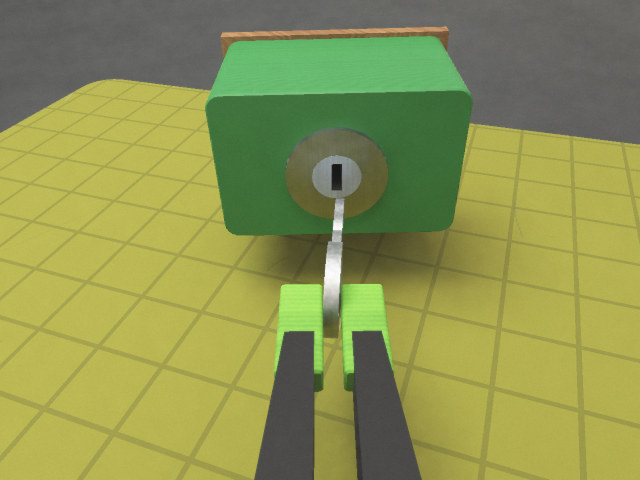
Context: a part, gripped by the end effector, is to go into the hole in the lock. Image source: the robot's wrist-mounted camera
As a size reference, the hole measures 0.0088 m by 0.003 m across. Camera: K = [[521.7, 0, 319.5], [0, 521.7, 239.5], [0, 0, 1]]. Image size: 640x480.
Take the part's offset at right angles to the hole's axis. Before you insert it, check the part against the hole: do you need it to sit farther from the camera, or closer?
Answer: Closer

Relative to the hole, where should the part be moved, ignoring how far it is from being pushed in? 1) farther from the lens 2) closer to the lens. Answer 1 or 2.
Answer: 2

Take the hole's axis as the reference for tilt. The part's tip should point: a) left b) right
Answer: a

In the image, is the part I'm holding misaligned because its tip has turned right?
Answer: Yes

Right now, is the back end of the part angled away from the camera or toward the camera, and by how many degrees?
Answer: Away from the camera, 7.3 degrees
